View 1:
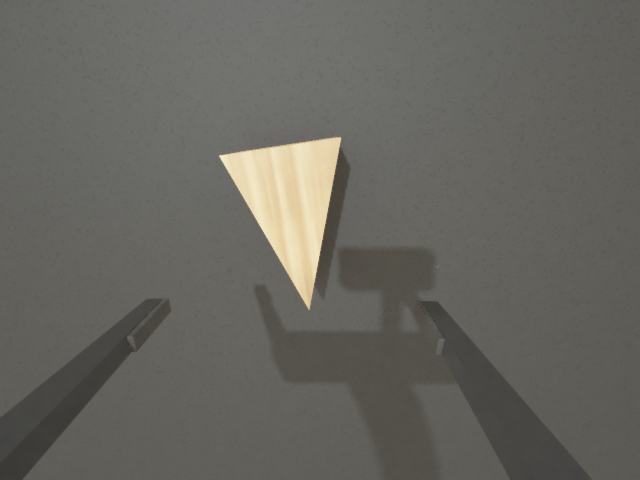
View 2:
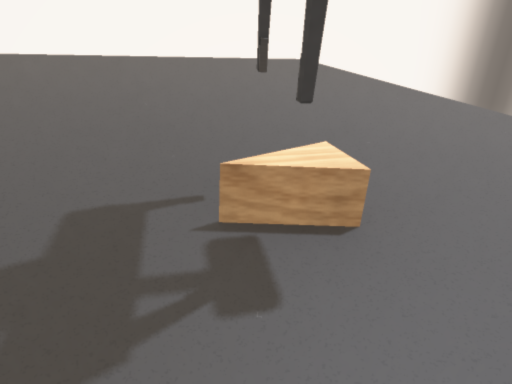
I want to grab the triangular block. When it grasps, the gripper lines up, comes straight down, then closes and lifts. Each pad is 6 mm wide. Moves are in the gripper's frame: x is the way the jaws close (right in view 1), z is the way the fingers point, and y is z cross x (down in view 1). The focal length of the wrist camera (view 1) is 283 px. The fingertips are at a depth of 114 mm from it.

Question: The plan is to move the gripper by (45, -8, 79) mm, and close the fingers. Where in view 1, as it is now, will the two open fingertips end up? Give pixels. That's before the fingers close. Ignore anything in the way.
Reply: (297, 226) and (447, 228)

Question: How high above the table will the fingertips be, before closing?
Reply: 17 mm

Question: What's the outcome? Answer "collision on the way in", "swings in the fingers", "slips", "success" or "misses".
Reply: collision on the way in

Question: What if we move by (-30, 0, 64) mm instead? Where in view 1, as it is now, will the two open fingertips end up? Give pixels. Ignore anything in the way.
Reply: (173, 245) and (333, 246)

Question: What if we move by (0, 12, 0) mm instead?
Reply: (175, 328) and (411, 330)

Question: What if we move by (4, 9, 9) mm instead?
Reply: (192, 311) and (413, 313)

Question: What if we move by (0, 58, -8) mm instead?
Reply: (184, 426) and (403, 428)

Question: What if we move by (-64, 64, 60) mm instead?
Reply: (135, 335) and (281, 336)

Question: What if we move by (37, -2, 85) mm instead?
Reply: (286, 233) and (430, 234)

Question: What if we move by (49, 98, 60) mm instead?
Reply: (303, 376) and (439, 377)

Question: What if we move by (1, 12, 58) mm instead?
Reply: (222, 267) and (383, 269)
